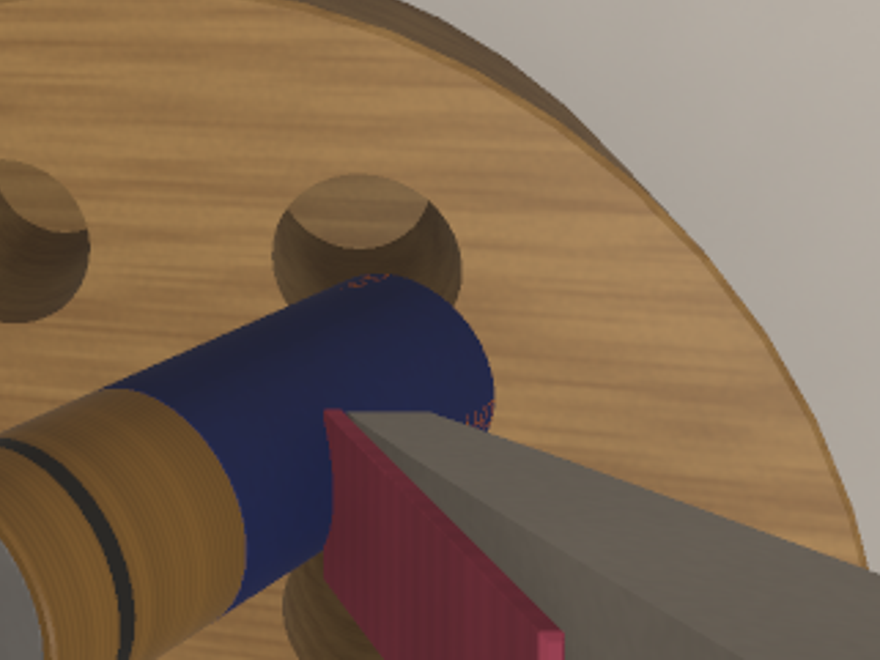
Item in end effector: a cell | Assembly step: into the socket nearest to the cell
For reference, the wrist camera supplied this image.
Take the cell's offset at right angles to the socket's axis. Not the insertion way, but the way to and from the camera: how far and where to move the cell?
1 mm closer to the camera

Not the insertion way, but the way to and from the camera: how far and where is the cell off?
1 mm too far from the camera

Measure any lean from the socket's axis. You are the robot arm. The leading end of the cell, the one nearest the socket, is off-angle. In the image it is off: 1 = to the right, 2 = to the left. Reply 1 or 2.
1

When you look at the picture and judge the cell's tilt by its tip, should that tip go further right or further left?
The tip should go further left.

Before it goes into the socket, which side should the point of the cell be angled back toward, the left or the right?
It should be angled back toward the left.

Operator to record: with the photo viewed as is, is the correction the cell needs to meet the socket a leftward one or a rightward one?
Leftward
